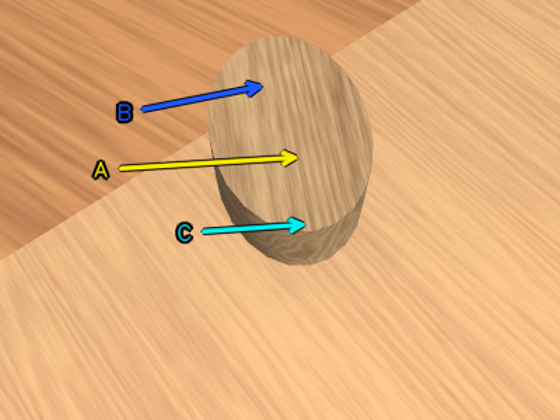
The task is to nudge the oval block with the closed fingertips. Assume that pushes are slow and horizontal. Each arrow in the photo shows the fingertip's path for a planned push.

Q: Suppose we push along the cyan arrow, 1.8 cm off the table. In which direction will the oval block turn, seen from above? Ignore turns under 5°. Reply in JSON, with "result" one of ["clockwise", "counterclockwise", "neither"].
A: {"result": "counterclockwise"}
